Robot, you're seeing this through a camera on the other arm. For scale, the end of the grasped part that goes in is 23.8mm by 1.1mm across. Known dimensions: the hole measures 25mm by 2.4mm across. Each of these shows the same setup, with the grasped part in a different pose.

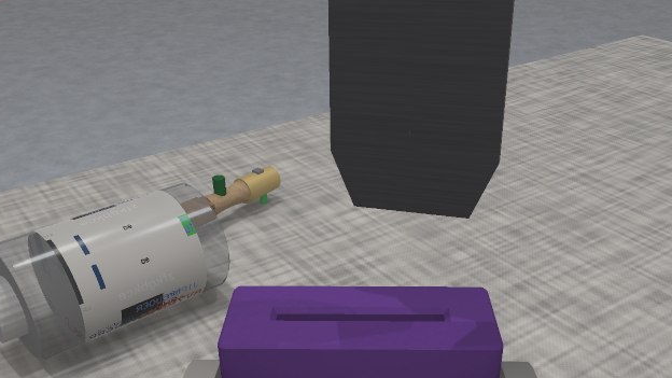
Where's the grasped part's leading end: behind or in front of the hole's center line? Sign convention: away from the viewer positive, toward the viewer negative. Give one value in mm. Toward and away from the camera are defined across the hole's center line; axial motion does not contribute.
4.6
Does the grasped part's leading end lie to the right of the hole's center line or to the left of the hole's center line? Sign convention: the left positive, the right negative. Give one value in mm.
-6.9
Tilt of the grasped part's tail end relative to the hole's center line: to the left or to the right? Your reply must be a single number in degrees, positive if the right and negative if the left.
0
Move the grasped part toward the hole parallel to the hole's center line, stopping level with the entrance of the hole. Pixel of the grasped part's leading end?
(406, 299)
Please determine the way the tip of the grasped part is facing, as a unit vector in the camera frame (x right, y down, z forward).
[0.00, 0.89, 0.45]

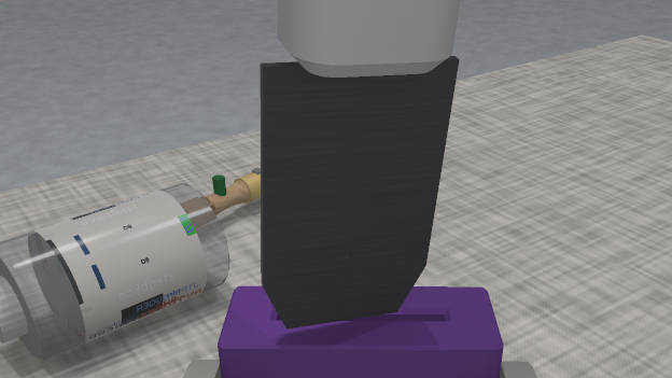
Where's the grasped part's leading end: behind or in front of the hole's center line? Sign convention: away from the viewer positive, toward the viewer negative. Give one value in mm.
-2.6
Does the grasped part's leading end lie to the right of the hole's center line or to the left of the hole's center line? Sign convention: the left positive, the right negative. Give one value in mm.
2.6
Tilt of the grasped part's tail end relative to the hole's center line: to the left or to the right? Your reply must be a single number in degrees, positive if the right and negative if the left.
4
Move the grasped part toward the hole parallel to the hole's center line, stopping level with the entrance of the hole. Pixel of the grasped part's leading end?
(342, 323)
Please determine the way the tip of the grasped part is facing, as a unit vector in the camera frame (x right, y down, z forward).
[-0.07, 0.80, 0.60]

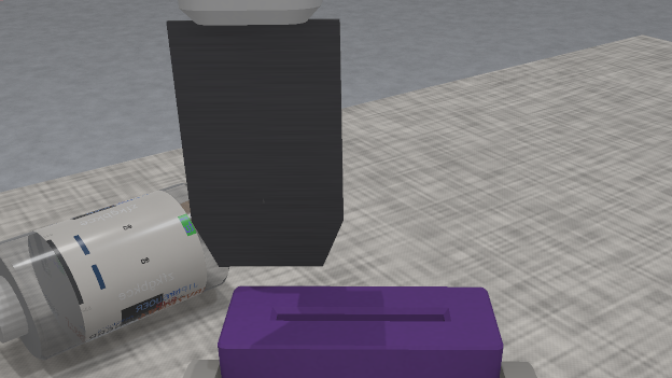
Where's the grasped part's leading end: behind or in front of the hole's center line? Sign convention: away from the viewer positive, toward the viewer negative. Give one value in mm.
13.4
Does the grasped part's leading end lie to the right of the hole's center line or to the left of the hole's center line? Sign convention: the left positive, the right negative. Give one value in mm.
13.6
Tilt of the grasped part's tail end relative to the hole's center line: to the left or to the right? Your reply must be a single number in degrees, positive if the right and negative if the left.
0
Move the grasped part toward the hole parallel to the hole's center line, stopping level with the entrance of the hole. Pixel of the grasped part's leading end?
(271, 273)
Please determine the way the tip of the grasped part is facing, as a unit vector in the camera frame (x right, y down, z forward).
[0.01, 0.88, 0.48]

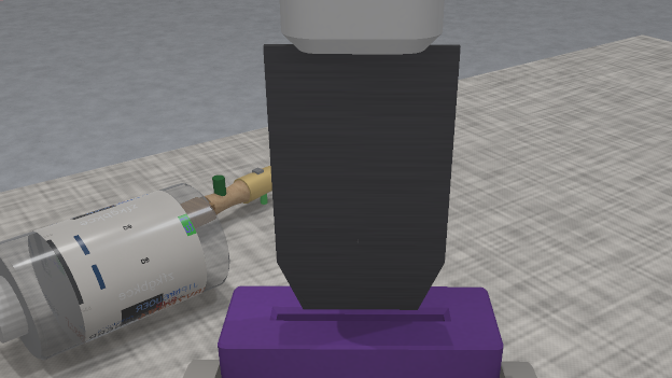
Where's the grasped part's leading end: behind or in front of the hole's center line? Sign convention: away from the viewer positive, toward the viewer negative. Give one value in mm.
0.0
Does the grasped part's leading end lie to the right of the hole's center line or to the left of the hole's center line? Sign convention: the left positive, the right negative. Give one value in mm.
0.0
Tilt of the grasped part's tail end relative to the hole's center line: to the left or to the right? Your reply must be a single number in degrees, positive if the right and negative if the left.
0
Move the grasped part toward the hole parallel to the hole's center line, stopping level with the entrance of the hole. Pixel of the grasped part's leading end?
(360, 313)
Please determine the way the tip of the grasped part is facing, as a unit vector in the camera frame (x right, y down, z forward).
[0.00, 0.85, 0.52]

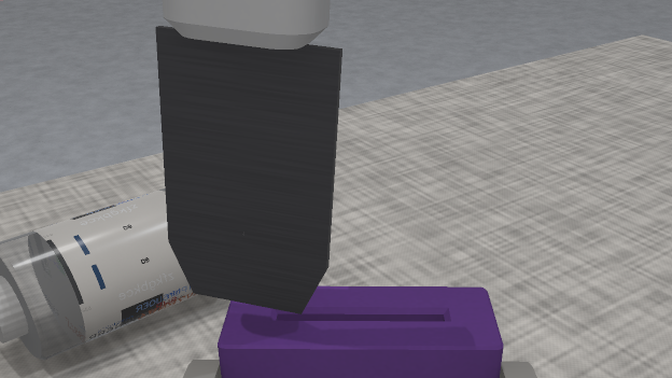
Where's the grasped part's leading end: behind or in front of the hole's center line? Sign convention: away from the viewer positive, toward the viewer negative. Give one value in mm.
1.7
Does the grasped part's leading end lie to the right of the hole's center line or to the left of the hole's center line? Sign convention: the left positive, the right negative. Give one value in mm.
16.6
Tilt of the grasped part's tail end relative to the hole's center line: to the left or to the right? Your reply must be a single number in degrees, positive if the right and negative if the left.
4
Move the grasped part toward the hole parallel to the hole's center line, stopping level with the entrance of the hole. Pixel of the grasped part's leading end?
(248, 312)
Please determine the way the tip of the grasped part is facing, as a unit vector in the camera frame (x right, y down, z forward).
[-0.07, 0.86, 0.50]

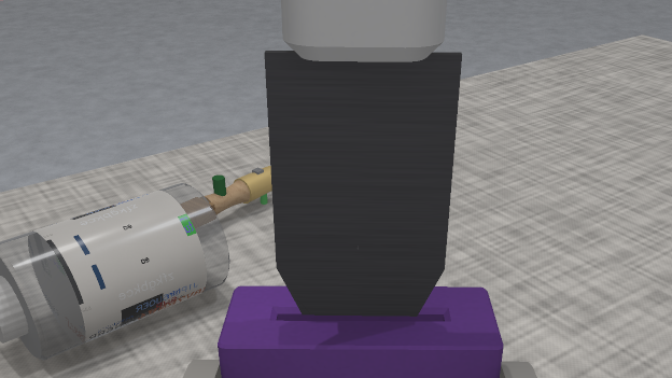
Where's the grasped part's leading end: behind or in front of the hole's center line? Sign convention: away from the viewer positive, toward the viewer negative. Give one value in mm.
-0.6
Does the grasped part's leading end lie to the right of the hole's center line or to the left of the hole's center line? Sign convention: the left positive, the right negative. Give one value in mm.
0.1
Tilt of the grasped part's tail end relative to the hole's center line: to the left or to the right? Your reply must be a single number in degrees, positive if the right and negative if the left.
0
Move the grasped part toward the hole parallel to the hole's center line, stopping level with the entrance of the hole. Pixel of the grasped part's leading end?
(359, 315)
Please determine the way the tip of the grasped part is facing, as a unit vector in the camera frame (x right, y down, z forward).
[-0.01, 0.85, 0.52]

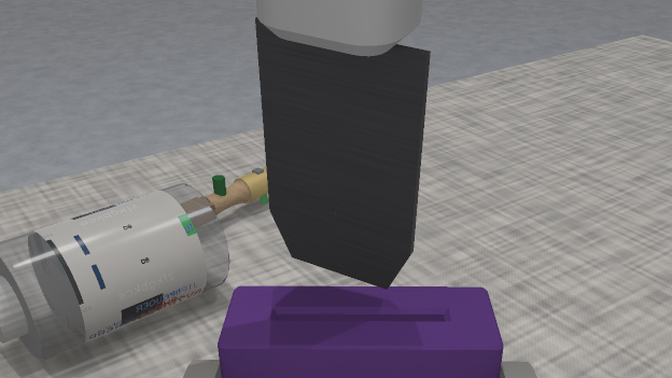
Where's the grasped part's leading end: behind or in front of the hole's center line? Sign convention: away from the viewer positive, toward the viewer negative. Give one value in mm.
8.5
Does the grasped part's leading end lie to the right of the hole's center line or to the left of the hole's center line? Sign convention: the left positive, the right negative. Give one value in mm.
3.2
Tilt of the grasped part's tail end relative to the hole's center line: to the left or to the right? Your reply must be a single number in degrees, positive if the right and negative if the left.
1
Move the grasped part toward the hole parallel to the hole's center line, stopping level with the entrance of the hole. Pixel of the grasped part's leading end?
(339, 286)
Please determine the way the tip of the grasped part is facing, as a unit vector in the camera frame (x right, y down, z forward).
[-0.01, 0.75, 0.66]

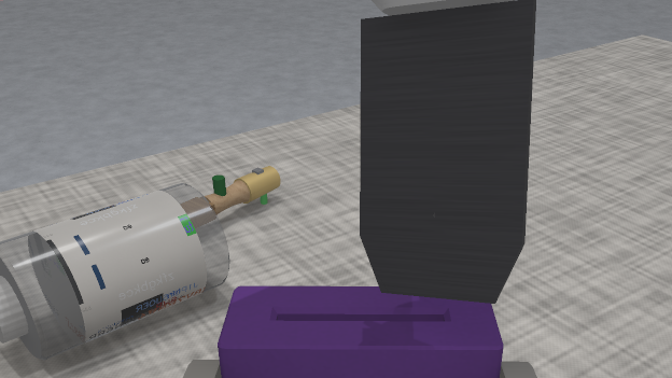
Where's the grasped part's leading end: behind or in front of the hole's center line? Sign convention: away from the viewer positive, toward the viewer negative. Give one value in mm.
-4.9
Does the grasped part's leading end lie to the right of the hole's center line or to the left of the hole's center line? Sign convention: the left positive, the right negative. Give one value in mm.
-10.7
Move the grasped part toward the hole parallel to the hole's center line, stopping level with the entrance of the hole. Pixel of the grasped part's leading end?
(433, 334)
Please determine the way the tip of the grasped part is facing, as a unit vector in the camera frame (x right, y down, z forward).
[0.00, 0.98, 0.19]
